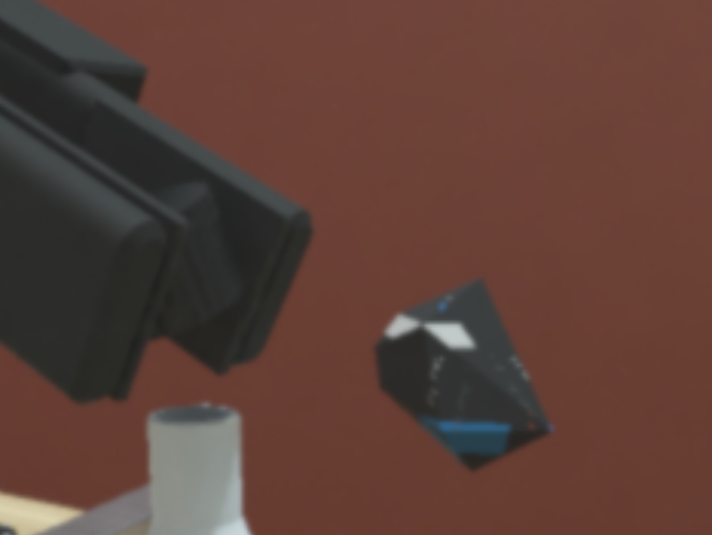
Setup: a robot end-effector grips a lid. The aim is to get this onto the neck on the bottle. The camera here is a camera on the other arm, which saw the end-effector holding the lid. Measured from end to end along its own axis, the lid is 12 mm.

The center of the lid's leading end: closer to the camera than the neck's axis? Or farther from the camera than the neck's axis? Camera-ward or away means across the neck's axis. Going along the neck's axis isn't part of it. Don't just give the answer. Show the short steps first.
Leading end at (176, 309), neck at (193, 414)
Gap along the axis ≈ 14.9 mm
Pushed straight on, it lands at (181, 428)
Its miss has a component of 13.7 px closer to the camera
Scale that way ≈ 1.62 px/mm
Offset = 13.7 / 1.62 = 8.5 mm
Answer: Closer
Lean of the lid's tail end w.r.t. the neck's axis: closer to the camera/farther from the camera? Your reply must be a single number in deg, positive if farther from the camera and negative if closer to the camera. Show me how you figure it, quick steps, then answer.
If it were straight, the lid would be seen about 84° from end-on
It's seen about 73° from end-on
Its tail end leans 84 - 73 = 11° closer to the camera, so its leading end points farther from the camera
Answer: -11
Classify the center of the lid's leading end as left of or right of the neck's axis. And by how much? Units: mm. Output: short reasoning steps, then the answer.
Leading end at (176, 309), neck at (193, 414)
Gap along the axis ≈ 14.9 mm
Pushed straight on, it lands at (181, 428)
Its miss has a component of 13.0 px left
Scale that way ≈ 7.71 px/mm
Offset = 13.0 / 7.71 = 1.7 mm
Answer: Left, 1.7 mm
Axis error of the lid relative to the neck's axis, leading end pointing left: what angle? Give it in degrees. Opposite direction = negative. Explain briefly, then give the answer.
Leading end at (176, 309)
10 mm back along its center line: (145, 233)
If it were straight, that would be at (173, 225)
The difference has a component of 27.4 px left
At about 8.43 px/mm, that's 27.4 / 8.43 = 3.3 mm
Its tail end leans asin(3.3 / 10) = 19° that way, so its leading end points right
Answer: -19
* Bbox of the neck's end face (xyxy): [147, 405, 238, 424]
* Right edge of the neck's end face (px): (238, 412)
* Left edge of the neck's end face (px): (147, 415)
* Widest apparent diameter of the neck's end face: 91 px
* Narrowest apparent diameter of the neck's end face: 19 px
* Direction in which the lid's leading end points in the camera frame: [0.34, 0.82, 0.46]
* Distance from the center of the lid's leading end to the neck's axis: 8.6 mm
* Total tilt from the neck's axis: 22°
